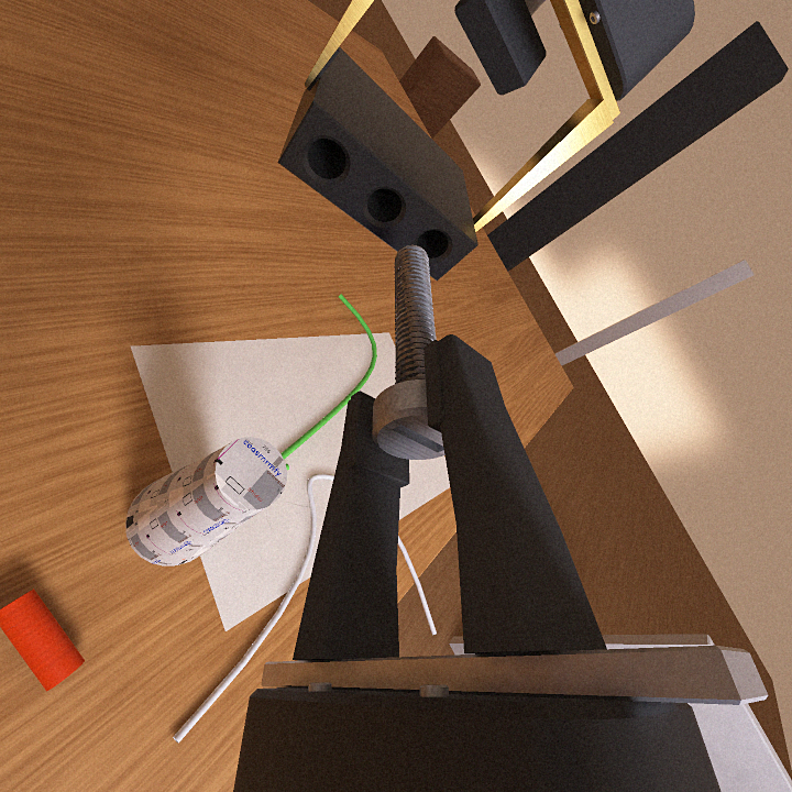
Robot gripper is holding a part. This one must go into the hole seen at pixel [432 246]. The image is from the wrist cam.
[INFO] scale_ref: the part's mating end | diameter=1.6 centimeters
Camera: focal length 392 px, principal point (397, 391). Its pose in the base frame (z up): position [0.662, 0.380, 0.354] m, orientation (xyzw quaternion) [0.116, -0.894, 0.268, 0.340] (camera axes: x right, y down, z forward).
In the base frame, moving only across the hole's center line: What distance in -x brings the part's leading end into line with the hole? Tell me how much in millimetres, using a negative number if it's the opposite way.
16

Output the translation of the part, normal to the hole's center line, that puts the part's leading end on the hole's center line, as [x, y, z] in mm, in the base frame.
[-16.0, 0.0, 0.2]

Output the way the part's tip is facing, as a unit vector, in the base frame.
[-0.02, -1.00, -0.07]

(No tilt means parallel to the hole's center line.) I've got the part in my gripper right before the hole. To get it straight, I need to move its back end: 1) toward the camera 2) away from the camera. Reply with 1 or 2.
2

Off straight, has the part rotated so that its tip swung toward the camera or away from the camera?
Away from the camera

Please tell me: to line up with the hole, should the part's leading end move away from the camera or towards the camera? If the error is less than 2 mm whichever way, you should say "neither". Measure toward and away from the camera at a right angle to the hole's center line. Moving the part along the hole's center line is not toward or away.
away

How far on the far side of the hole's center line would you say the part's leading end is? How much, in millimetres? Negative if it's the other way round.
-12
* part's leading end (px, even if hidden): (411, 259)
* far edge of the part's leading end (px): (412, 272)
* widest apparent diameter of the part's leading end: 31 px
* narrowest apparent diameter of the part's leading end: 27 px
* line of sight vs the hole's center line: 34.4 deg

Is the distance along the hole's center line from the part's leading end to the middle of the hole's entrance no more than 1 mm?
no
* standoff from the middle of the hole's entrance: 25 mm
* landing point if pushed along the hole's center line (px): (410, 228)
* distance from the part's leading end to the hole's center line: 16 mm
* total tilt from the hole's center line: 2.1 deg
